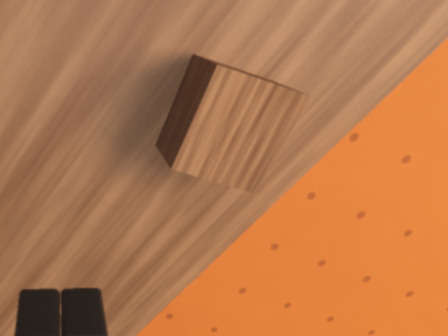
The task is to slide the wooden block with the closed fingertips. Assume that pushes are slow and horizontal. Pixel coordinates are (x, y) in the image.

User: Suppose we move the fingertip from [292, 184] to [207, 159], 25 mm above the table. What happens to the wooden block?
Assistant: It slides, and turns clockwise by about 40° (seen from above).
